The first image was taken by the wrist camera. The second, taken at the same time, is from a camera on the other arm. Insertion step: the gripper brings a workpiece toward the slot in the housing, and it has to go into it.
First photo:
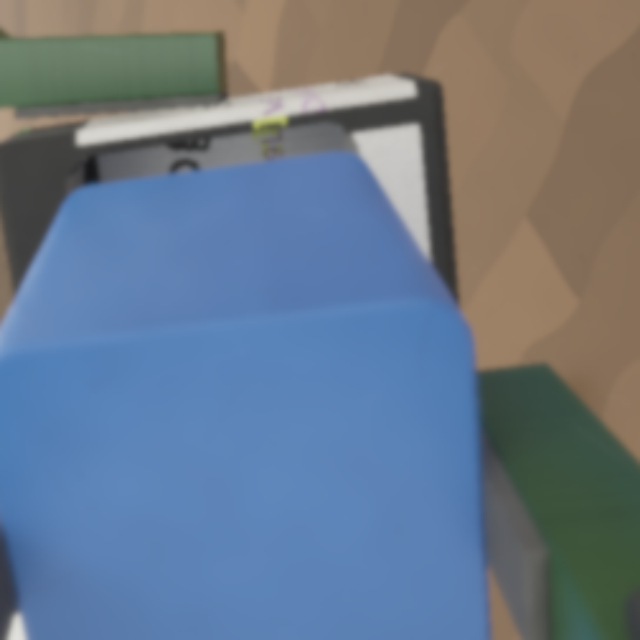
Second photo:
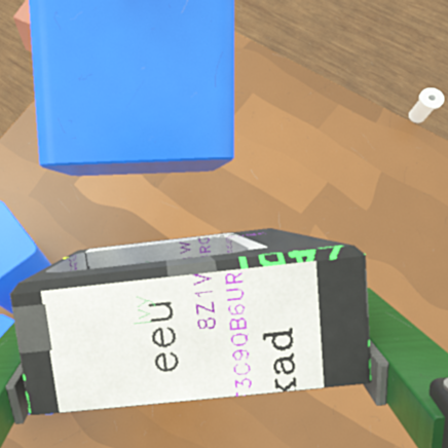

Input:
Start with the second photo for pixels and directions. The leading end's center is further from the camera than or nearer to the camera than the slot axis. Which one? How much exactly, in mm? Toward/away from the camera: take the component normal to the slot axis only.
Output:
Further, 0.5 mm

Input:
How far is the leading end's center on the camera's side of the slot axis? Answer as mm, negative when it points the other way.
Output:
-0.5

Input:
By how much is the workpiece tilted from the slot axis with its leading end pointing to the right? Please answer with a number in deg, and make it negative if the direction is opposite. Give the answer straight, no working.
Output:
-5

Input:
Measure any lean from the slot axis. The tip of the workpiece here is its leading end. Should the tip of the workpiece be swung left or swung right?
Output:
It should be swung right.

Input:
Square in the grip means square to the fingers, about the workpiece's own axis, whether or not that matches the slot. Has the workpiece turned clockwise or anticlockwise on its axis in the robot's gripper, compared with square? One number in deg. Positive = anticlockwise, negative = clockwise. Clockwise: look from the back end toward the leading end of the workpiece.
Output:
0
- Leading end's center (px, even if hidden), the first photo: [229, 316]
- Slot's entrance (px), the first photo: [224, 282]
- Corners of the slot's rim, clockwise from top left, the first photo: [60, 158], [357, 116], [385, 403], [103, 435]
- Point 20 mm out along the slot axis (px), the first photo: [226, 313]
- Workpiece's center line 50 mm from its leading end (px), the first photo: [237, 481]
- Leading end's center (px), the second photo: [139, 169]
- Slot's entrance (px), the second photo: [148, 251]
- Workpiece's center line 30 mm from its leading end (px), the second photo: [135, 43]
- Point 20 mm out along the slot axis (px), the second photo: [139, 174]
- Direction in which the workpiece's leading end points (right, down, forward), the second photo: [0.03, 0.99, 0.16]
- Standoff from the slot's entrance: 21.2 mm
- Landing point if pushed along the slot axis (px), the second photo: [149, 251]
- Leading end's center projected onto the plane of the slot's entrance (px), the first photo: [228, 283]

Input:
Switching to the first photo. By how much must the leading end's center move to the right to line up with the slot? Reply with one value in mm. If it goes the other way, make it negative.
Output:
-0.5

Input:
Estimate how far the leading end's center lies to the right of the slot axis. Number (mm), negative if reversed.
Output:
0.5
